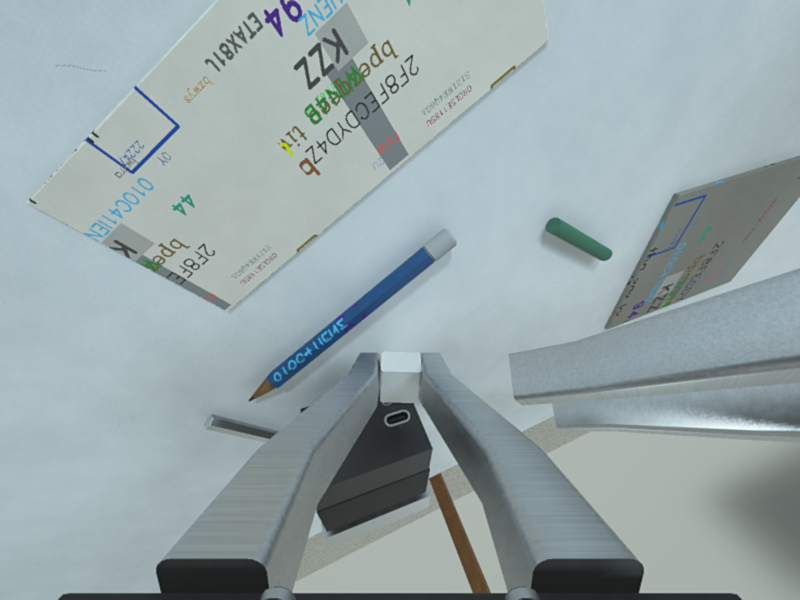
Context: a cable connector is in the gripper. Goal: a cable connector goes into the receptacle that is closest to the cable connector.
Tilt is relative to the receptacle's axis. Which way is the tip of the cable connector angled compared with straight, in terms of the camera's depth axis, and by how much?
Away from the camera, 4°

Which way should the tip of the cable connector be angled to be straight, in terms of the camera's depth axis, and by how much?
Toward the camera, 4°

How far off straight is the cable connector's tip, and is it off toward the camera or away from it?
4°, away from the camera

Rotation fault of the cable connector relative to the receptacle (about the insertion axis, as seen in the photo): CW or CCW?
CW

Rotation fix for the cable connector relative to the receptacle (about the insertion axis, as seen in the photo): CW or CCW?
CCW

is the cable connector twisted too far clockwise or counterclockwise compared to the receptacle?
clockwise

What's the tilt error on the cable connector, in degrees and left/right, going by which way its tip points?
2° left
